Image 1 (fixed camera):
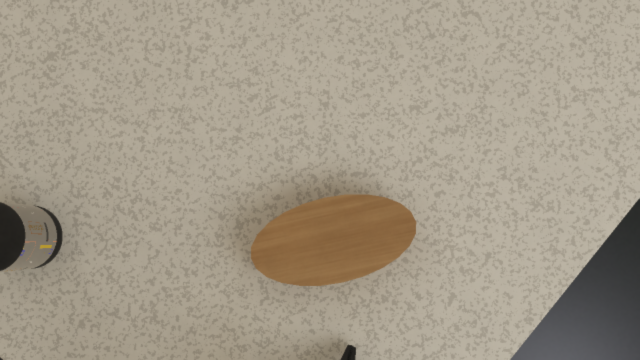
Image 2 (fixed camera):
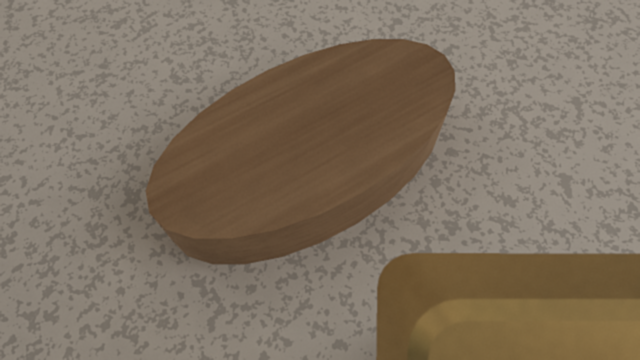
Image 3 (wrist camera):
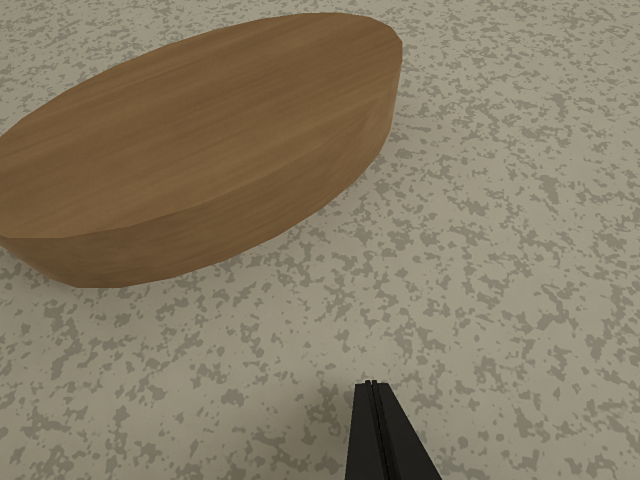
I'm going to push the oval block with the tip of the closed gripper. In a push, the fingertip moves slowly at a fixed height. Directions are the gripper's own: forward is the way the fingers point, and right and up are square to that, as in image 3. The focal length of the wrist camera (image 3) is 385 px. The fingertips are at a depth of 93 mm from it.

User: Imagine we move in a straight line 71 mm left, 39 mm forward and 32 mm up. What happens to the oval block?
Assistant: It slides, and turns clockwise by about 20° (seen from above).

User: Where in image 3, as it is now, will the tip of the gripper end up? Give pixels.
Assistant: (129, 232)

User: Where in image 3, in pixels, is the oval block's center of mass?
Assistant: (220, 137)

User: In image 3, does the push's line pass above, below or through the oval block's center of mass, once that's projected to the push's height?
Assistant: Below it
